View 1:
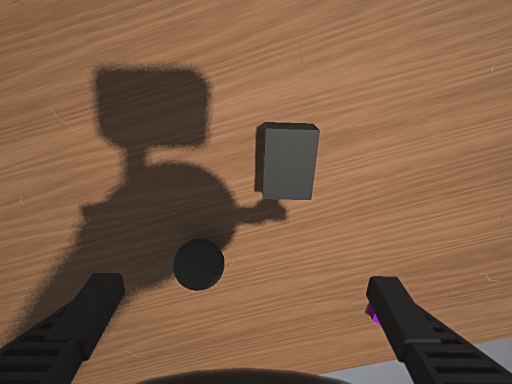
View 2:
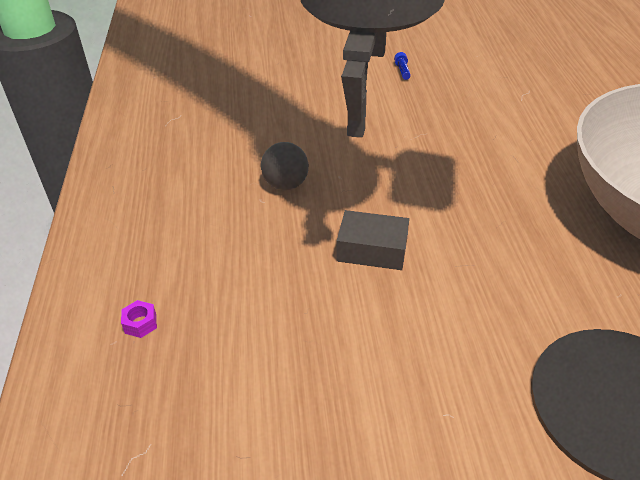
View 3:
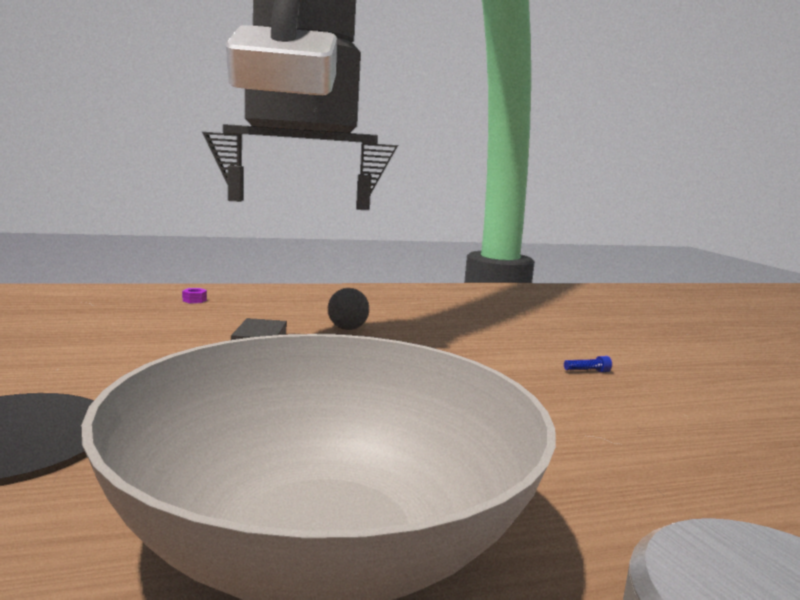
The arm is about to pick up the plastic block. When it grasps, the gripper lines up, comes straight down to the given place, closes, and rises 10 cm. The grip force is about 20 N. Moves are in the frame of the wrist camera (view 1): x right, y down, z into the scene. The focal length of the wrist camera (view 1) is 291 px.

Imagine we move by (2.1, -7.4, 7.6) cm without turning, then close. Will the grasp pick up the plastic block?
No.

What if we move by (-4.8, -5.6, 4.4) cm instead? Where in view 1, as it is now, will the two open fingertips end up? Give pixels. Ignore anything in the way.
(65, 138) and (233, 142)

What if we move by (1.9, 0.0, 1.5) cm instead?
(191, 270) and (399, 272)

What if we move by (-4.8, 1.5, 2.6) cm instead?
(36, 299) and (230, 301)

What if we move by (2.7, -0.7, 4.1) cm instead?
(221, 240) and (391, 242)
